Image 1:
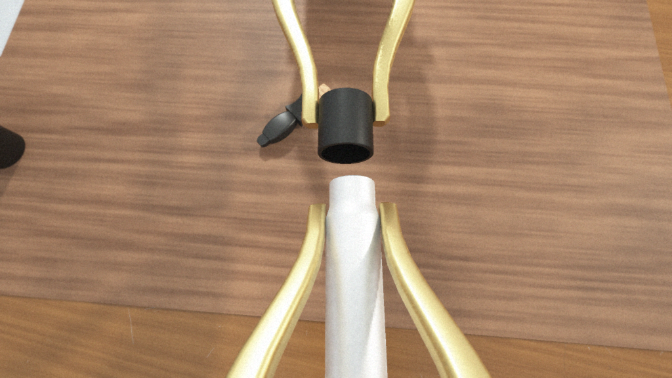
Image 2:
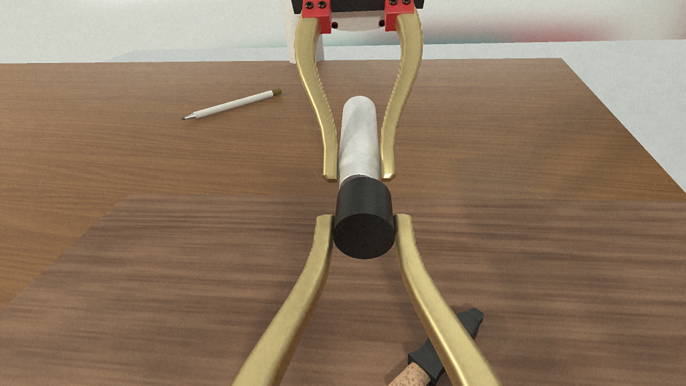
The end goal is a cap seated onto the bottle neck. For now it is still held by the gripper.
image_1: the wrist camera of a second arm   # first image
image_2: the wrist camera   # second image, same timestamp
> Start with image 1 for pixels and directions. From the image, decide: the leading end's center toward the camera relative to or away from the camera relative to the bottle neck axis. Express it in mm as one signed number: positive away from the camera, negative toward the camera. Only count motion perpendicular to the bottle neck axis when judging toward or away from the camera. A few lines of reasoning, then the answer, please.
Image 1: leading end at [345, 154], bottle neck at [351, 183]
Image 2: leading end at [364, 199], bottle neck at [358, 190]
Let g be the gap along the axis, d the offset away from image 1's camera, and s the offset to the right in image 1
s ≈ -2.5 mm
In image 1 it looks 12.9 mm out along the axis: 0.94 g - 0.35 d = 12.9
In image 2 it looks 4.2 mm out along the axis: 0.61 g + 0.79 d + 0.02 s = 4.2
Solving: g = 12.2 mm, d = -4.1 mm
Answer: -4.1
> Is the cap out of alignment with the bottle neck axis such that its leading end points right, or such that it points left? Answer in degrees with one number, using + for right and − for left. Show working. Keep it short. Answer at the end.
Leading end at [345, 154]
20 mm back along its center line: [345, 114]
If it were straight, that would be at [345, 115]
The difference has a component of 0.5 px right
At about 2.16 px/mm, that's 0.5 / 2.16 = 0.2 mm
Its back end leans asin(0.2 / 20) = 1° that way, so its leading end points left
Answer: -1
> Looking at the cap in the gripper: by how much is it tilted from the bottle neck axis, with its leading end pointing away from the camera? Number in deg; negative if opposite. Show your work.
Leading end at [345, 154]
20 mm back along its center line: [345, 114]
If it were straight, that would be at [345, 115]
The difference has a component of 1.0 px toward the camera
At about 1.16 px/mm, that's 1.0 / 1.16 = 0.9 mm
Its back end leans asin(0.9 / 20) = 3° that way, so its leading end points away from the camera
Answer: 3
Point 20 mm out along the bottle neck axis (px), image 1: [351, 142]
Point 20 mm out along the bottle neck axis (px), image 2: [358, 217]
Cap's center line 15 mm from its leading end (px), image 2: [363, 220]
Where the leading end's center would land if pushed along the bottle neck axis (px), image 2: [363, 183]
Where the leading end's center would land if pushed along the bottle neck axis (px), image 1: [346, 180]
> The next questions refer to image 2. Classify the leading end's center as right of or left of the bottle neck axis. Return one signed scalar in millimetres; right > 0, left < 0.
2.5
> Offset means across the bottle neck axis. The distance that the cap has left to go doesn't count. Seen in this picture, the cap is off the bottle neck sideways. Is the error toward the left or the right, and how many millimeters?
Toward the right, 2.5 mm
